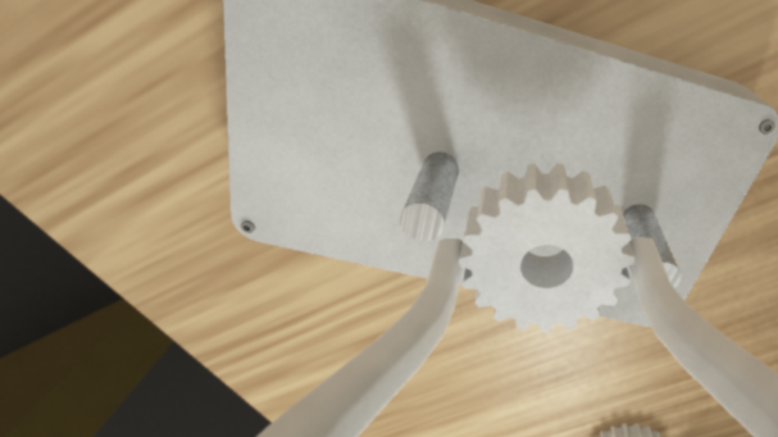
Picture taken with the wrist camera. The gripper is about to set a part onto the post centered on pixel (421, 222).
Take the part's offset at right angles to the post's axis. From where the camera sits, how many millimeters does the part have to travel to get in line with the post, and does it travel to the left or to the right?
29.8 mm, to the left
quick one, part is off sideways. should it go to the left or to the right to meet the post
to the left
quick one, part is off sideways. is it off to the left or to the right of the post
to the right
